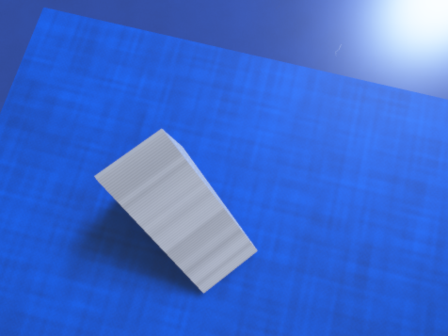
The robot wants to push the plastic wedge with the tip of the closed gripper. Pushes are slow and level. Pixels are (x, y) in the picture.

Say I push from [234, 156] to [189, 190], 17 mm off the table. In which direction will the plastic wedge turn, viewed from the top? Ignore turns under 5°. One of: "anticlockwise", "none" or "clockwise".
none
